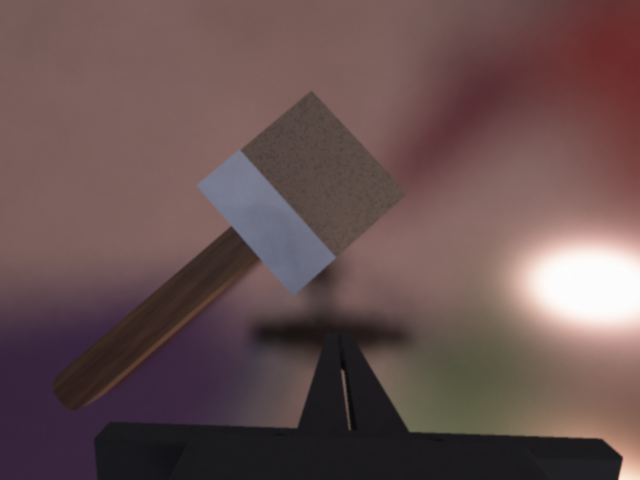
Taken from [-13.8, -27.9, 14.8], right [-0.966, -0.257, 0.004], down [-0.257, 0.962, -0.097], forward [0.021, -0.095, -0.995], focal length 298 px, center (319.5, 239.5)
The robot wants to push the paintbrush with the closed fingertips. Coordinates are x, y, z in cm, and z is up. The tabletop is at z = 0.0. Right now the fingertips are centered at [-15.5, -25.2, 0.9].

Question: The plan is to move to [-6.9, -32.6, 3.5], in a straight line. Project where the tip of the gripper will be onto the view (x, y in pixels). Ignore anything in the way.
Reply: [180, 108]

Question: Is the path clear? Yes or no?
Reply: Yes

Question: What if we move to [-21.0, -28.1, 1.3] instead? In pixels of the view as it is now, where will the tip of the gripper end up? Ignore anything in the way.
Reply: [474, 306]

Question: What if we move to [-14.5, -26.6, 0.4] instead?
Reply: [325, 300]
